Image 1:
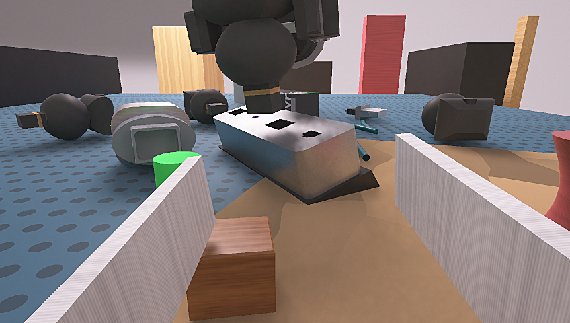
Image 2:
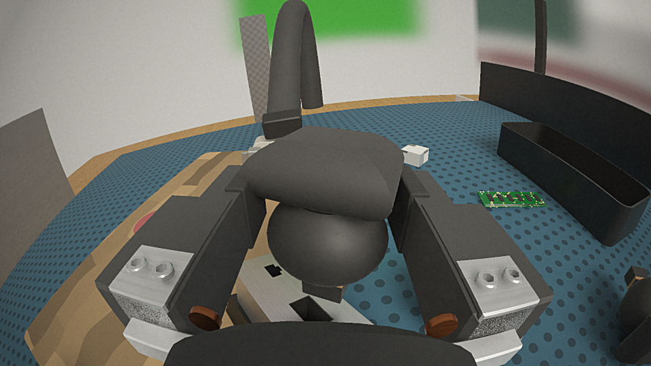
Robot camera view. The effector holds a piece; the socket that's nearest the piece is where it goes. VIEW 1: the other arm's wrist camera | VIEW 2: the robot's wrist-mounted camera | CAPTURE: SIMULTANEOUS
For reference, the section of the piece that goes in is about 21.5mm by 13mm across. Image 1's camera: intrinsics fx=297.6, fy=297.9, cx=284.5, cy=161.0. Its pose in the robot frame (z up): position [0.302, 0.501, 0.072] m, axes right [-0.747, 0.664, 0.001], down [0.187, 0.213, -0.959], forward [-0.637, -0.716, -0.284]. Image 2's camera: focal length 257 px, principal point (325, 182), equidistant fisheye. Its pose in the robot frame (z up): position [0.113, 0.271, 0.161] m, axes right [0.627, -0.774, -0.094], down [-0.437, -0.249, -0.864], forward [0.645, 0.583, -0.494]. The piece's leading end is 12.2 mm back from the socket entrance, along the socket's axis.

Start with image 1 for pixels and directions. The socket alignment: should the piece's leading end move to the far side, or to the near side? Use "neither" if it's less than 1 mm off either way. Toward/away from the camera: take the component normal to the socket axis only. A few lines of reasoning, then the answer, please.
Image 1: leading end at (264, 112), socket at (279, 124)
Image 2: leading end at (325, 290), socket at (310, 311)
Let g be the gap along the axis, d the offset away from image 1's camera, and s the offset to the right in image 1
s ≈ -8.1 mm
In image 1 it looks 10.5 mm out along the axis: 0.96 g + 0.28 d + 0.01 s = 10.5
In image 2 it looks 12.9 mm out along the axis: 0.66 g - 0.72 d - 0.22 s = 12.9
Solving: g = 12.3 mm, d = -4.2 mm
Final answer: far side
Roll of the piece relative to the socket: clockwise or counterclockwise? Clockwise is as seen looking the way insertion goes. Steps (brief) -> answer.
Across its leading end, its midline runs from (253, 112) to (277, 111)
Matched to the socket, that would run from (258, 111) to (271, 113)
So it's rolled about 30° counterclockwise
Final answer: counterclockwise
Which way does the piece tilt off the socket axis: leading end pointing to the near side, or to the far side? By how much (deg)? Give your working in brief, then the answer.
If it were straight, the piece would be seen about 77° from end-on
It's seen about 81° from end-on
Its back end leans 81 - 77 = 4° to the far side, so its leading end points to the near side
Final answer: near side, 4 deg
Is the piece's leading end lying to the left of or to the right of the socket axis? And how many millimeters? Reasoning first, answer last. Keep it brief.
Leading end at (264, 112), socket at (279, 124)
Gap along the axis ≈ 12.2 mm
Pushed straight in, it lands at (269, 128)
Its miss has a component of 11.1 px left
Scale that way ≈ 1.37 px/mm
Offset = 11.1 / 1.37 = 8.1 mm
Final answer: left, 8.1 mm
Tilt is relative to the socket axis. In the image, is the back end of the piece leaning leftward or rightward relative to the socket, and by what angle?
Rightward, 6°
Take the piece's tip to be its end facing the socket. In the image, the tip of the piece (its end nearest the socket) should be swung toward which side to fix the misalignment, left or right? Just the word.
right
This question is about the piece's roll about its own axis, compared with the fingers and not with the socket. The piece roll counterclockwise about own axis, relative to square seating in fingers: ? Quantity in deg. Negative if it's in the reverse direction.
-20
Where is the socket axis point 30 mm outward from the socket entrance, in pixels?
(269, 83)
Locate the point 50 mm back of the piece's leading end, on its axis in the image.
(253, 36)
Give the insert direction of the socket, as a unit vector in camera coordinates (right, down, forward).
[0.23, 0.89, 0.40]
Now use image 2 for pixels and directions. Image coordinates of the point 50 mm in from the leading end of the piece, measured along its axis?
(327, 214)
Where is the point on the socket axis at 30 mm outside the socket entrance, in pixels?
(315, 272)
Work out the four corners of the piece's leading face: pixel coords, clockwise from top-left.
(312, 277), (346, 287), (339, 303), (303, 292)
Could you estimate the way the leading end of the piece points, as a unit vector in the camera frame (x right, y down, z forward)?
[-0.02, 0.90, 0.44]
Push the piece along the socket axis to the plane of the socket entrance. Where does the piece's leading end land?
(322, 304)
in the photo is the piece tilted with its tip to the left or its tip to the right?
right
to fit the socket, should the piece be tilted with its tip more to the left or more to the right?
left
